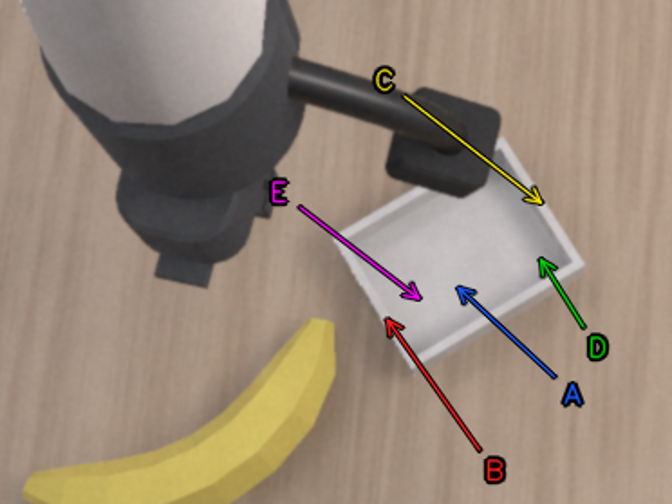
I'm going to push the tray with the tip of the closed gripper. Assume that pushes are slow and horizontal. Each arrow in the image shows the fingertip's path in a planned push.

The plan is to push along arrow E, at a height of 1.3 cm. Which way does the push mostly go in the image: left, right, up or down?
right

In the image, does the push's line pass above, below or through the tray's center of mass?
Below it

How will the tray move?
It slides, and turns counterclockwise by about 35° (seen from above).
